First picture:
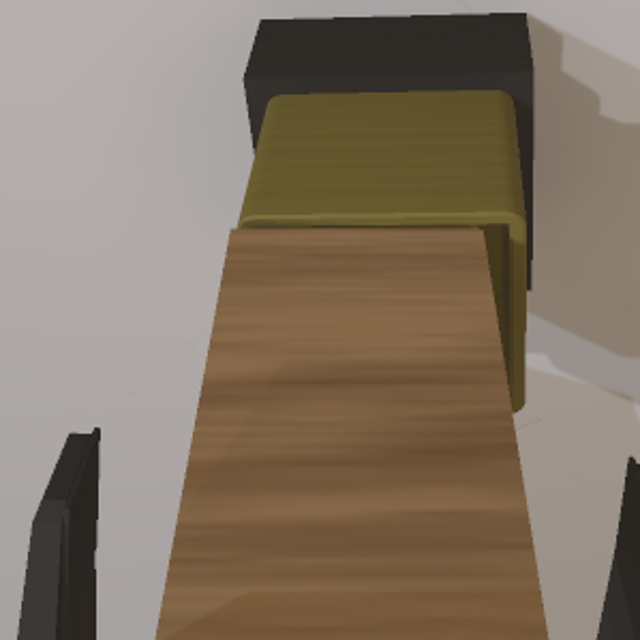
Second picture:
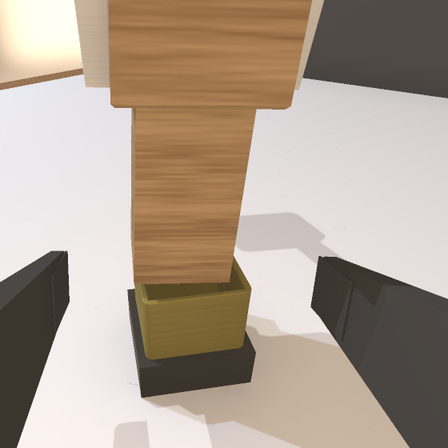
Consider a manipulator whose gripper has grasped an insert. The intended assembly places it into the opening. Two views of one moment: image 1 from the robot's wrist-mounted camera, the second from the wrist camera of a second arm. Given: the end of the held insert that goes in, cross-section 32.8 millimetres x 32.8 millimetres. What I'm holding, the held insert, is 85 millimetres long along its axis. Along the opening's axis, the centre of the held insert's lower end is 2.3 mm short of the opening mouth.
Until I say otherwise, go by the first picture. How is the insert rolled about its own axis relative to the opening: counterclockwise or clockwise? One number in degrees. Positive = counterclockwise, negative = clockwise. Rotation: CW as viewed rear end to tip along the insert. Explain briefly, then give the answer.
Across its tip, its midline runs from (236, 326) to (476, 326)
Matched to the opening, that would run from (236, 333) to (476, 320)
So it's rolled about 4° clockwise
Final answer: -4
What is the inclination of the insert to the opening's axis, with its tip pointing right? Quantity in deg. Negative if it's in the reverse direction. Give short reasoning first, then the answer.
Tip at (356, 326)
30 mm back along its center line: (354, 519)
If it were straight, that would be at (337, 531)
The difference has a component of 15.9 px right
At about 8.98 px/mm, that's 15.9 / 8.98 = 1.8 mm
Its rear end leans asin(1.8 / 30) = 3° that way, so its tip points left
Final answer: -3
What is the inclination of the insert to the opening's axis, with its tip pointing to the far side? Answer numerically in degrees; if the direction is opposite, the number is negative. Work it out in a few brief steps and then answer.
Tip at (356, 326)
30 mm back along its center line: (354, 519)
If it were straight, that would be at (337, 531)
The difference has a component of 12.4 px to the near side
At about 5.67 px/mm, that's 12.4 / 5.67 = 2.2 mm
Its rear end leans asin(2.2 / 30) = 4° that way, so its tip points to the far side
Final answer: 4
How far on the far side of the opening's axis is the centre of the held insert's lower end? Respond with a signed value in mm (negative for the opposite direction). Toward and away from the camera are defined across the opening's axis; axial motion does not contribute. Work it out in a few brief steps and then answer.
The first picture: tip at (356, 326), opening at (387, 322)
The second picture: tip at (175, 257), opening at (186, 264)
Let g be the gap along the axis, d the offset away from the first picture's camera, and s the offset to the right in the first picture
s ≈ -4.2 mm
In the first picture it looks 0.8 mm out along the axis: 0.72 g + 0.69 d + 0.01 s = 0.8
In the second picture it looks 2.2 mm out along the axis: 0.8 g - 0.6 d + 0.08 s = 2.2
Solving: g = 2.3 mm, d = -1.2 mm
Final answer: -1.2
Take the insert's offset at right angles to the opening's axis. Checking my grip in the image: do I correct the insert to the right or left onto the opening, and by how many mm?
Right, 4.2 mm
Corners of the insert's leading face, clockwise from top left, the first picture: (230, 228), (483, 229), (470, 415), (241, 415)
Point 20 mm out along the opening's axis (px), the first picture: (379, 446)
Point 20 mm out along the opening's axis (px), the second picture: (188, 218)
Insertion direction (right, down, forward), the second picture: [0.04, 0.83, 0.55]
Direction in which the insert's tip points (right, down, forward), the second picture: [-0.02, 0.87, 0.49]
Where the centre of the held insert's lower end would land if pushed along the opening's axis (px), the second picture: (175, 262)
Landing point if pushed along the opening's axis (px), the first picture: (357, 314)
